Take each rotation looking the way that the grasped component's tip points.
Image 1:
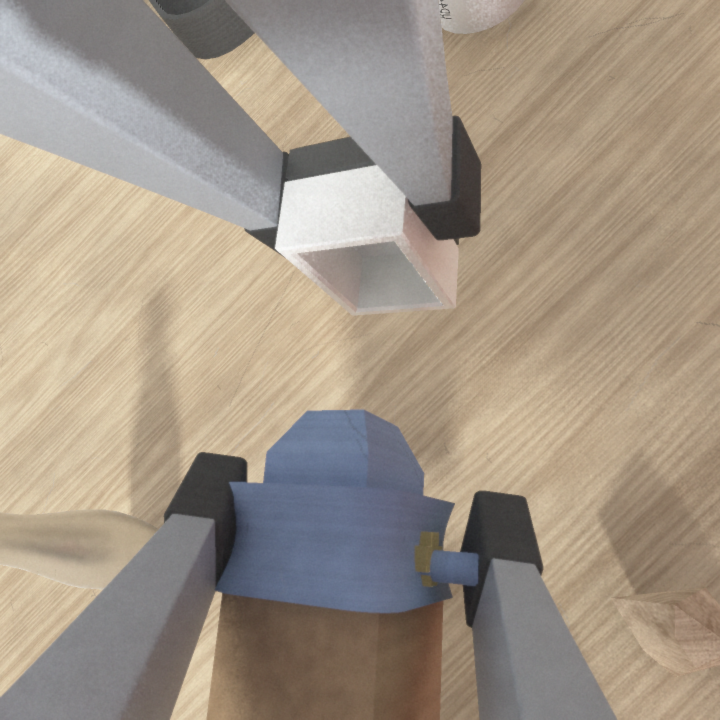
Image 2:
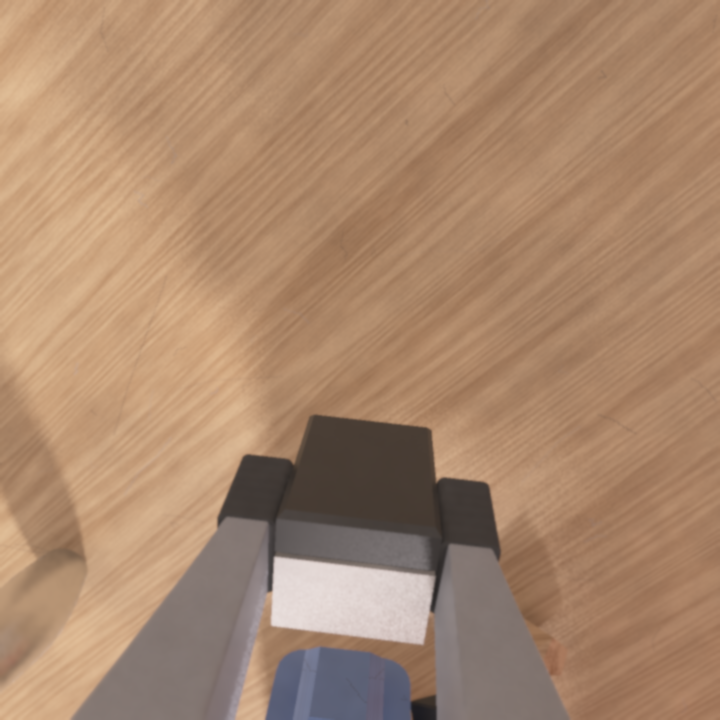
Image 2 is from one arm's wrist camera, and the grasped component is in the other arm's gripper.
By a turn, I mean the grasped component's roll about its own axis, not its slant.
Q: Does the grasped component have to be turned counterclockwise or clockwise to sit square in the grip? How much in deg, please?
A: 25° clockwise
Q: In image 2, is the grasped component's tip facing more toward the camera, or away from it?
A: Toward
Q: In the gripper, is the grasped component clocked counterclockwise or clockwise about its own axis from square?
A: Counterclockwise
